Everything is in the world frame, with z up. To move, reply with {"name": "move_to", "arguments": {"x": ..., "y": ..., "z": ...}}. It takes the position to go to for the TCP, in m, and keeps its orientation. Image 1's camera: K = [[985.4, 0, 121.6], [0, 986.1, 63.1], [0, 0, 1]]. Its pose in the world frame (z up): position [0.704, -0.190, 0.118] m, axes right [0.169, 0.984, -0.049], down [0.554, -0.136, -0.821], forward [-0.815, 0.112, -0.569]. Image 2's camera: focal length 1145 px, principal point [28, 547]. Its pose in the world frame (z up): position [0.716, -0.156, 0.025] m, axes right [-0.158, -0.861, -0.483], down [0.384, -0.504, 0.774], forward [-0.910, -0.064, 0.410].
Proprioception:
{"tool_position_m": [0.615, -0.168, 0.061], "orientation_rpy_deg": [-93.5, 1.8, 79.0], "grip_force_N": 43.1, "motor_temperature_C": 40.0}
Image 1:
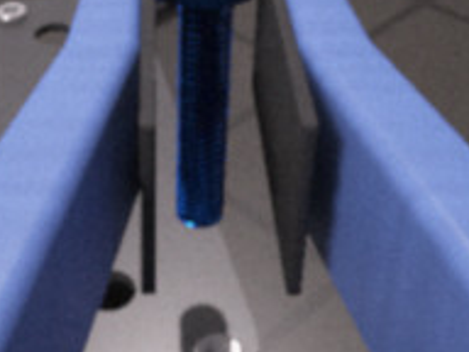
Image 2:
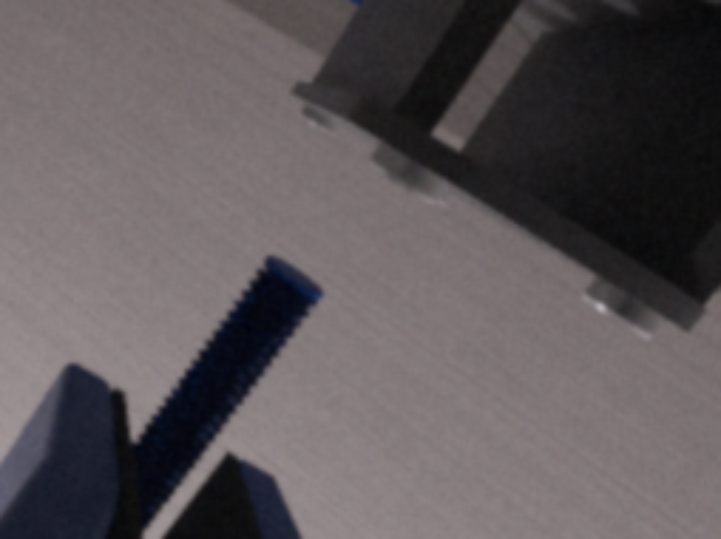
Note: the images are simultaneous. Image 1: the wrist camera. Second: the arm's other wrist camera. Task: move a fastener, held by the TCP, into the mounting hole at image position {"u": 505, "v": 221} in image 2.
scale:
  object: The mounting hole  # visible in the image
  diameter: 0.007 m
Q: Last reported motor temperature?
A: 40.0 C
